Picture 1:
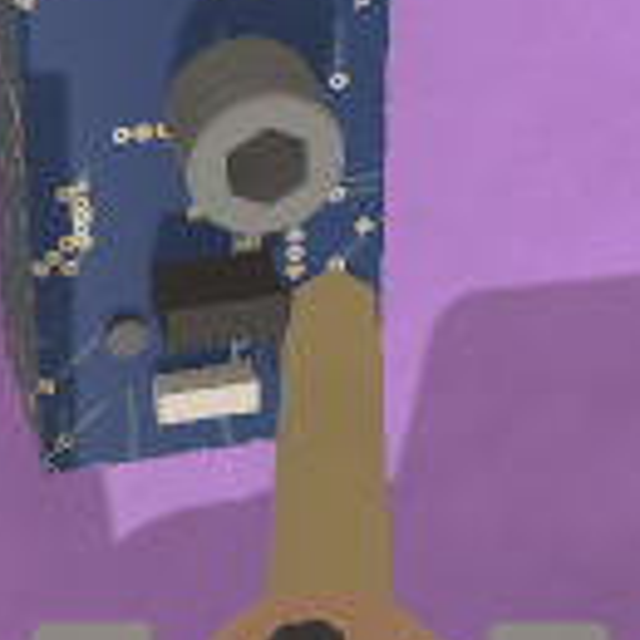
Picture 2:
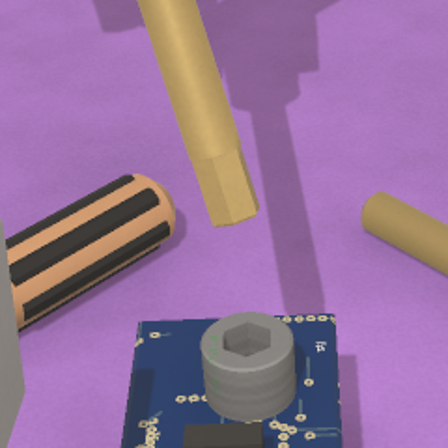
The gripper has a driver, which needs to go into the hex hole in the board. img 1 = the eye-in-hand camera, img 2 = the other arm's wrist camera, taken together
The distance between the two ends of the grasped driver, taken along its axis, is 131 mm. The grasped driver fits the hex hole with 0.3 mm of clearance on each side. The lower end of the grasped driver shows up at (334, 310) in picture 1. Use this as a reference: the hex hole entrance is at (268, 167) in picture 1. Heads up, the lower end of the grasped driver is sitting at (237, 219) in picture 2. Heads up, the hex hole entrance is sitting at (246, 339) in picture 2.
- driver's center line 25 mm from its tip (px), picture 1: (332, 402)
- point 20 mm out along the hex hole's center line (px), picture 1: (329, 299)
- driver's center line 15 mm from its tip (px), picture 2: (204, 117)
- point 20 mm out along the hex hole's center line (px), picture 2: (238, 228)
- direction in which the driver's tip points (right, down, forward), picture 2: [0.29, 0.94, 0.19]
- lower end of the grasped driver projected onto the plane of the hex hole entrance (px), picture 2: (246, 339)
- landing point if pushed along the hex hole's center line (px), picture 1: (267, 167)
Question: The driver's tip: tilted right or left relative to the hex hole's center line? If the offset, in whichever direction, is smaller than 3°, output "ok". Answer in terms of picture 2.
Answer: right
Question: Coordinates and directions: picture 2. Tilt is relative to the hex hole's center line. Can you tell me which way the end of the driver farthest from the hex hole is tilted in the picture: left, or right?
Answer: Left
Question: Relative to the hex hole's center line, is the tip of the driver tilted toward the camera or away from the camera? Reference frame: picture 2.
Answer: toward
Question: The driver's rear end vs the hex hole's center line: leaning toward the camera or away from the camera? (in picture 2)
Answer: away
